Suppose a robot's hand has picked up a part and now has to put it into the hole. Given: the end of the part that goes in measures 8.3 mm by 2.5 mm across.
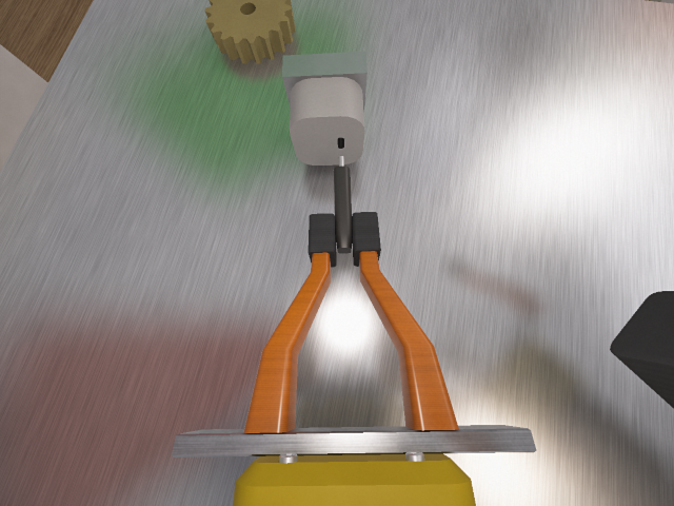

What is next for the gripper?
It's lined up and straight, so guide it straight in.

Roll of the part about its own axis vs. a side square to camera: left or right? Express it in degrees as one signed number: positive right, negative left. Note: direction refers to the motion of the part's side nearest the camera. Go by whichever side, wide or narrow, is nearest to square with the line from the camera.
0
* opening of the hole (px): (341, 143)
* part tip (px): (341, 160)
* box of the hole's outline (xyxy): [337, 137, 344, 148]
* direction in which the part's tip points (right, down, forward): [-0.03, -0.97, 0.24]
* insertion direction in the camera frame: [-0.03, -0.97, 0.24]

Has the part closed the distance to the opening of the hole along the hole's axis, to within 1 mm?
no
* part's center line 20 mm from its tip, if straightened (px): (342, 198)
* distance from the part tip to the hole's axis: 0.0 mm
